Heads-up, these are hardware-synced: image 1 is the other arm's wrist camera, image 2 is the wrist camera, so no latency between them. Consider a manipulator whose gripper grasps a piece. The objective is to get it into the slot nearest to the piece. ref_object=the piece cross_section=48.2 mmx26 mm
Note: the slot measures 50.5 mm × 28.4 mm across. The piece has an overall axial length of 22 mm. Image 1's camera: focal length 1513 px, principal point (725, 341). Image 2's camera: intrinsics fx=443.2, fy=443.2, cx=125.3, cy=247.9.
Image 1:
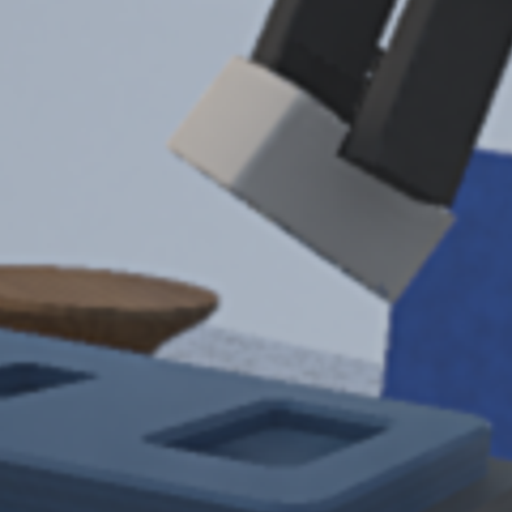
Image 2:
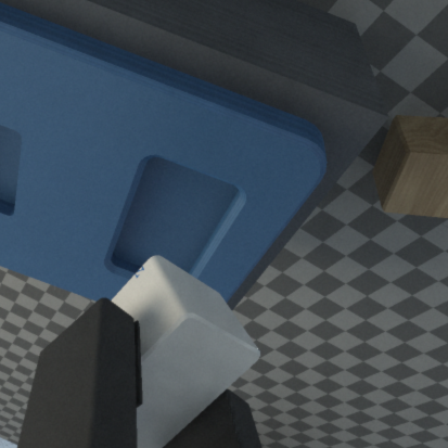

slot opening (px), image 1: (280, 430)
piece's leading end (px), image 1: (282, 229)
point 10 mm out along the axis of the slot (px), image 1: (285, 381)
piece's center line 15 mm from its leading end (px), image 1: (328, 167)
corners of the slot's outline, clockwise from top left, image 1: (143, 440), (277, 399), (399, 421), (285, 467)
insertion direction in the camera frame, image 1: [-0.14, 0.98, 0.14]
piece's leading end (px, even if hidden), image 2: (128, 339)
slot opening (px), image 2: (166, 235)
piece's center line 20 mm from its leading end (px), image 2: (151, 400)
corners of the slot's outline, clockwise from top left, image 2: (148, 157), (243, 193), (180, 294), (107, 267)
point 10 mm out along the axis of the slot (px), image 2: (161, 256)
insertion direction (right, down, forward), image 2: [0.23, -0.69, 0.69]
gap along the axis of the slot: 40 mm
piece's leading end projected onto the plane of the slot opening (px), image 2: (157, 236)
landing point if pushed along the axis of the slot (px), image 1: (263, 429)
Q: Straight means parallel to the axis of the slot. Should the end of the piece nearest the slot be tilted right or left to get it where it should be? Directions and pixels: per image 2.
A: right
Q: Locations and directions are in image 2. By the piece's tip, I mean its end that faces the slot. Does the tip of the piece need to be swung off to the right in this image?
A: Yes.
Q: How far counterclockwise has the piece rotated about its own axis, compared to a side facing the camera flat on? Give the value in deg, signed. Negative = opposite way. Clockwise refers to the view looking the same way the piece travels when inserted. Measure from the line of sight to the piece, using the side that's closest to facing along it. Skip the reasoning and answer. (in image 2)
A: 34.1
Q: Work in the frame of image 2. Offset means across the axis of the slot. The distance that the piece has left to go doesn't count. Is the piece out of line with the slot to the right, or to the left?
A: left
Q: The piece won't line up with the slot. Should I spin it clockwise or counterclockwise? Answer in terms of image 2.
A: Spin it 25.7° counterclockwise.
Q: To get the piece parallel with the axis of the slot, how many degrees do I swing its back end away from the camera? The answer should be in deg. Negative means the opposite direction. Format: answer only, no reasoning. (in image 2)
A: 17.0
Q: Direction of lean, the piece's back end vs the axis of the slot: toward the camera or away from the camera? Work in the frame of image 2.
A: toward
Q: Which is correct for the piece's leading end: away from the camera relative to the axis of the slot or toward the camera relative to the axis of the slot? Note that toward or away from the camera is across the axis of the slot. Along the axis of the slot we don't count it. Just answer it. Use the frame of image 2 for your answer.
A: away
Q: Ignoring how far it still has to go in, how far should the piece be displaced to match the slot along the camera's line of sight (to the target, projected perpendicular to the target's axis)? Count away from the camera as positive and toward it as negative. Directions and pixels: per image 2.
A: -2 mm
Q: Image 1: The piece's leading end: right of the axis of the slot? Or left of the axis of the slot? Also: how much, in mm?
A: left, 3 mm
